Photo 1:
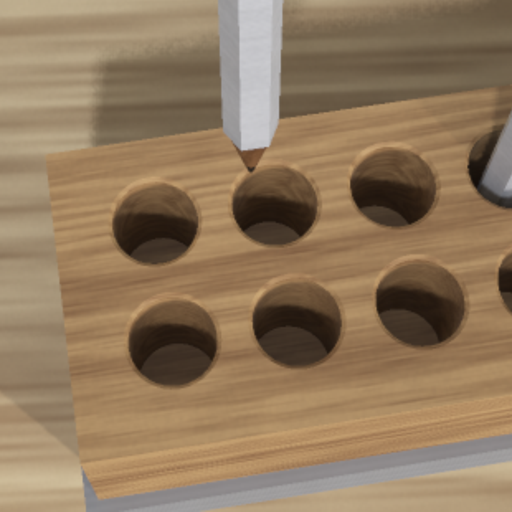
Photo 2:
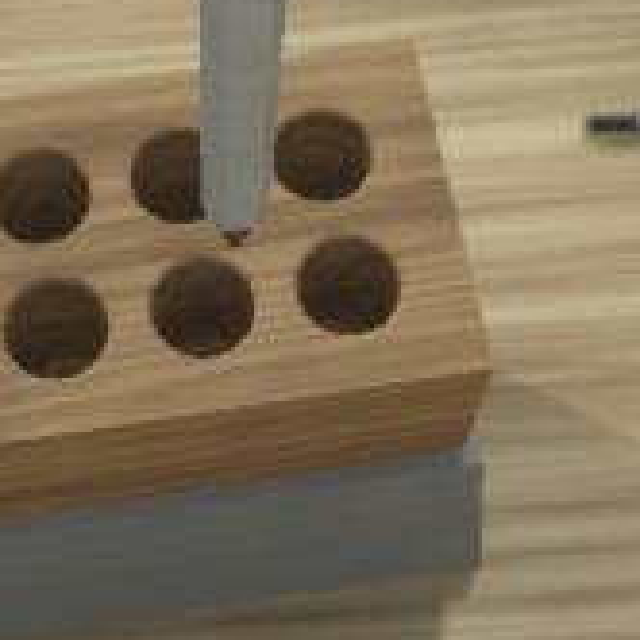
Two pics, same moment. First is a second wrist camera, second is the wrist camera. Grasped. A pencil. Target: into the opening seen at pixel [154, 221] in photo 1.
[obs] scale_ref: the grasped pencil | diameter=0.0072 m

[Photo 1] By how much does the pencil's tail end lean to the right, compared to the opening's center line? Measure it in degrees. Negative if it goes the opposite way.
-1

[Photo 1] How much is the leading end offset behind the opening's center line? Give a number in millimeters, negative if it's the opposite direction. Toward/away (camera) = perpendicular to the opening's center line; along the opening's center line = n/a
1.2

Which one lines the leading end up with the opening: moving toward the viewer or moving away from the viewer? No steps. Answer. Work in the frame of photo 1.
Toward

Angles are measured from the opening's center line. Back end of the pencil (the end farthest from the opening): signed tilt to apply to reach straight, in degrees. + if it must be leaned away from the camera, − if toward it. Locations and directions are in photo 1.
-4°

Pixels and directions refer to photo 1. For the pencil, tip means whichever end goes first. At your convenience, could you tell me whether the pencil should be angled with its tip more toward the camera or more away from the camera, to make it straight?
Away

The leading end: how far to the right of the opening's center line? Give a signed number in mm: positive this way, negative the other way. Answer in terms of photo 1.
13.9

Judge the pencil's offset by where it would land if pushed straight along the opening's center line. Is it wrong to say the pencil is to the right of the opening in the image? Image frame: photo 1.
No
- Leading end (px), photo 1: (250, 170)
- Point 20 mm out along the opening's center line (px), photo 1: (148, 170)
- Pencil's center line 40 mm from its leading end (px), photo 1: (250, 18)
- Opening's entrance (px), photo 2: (348, 284)
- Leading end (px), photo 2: (234, 246)
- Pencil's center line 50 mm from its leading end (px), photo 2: (242, 41)
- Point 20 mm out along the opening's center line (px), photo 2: (359, 213)
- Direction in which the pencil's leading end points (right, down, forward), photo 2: [0.01, 0.40, 0.92]
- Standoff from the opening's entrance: 15.4 mm
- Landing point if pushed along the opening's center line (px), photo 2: (234, 299)
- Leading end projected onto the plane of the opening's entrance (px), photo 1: (249, 208)

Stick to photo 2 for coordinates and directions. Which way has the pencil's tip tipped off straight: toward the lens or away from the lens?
Away from the lens, by 4°.

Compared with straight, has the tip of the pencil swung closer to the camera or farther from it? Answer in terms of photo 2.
farther
